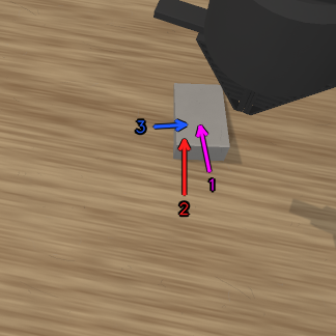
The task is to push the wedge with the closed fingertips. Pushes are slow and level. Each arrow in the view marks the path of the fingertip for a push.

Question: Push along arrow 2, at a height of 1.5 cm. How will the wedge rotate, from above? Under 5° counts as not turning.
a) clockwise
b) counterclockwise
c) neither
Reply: a
